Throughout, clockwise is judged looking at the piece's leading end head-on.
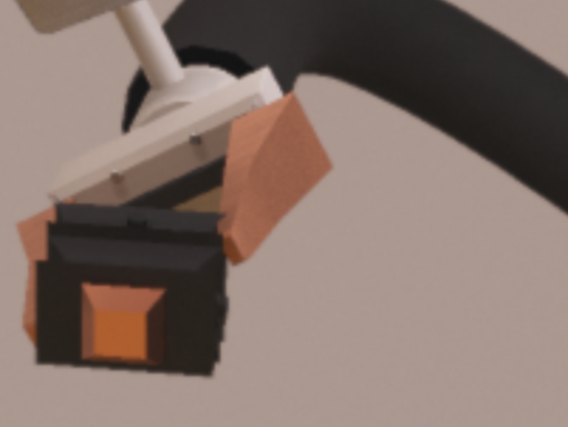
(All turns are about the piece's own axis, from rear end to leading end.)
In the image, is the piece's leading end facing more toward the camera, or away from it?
Toward

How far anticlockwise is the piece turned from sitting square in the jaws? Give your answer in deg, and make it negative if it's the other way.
-29.8
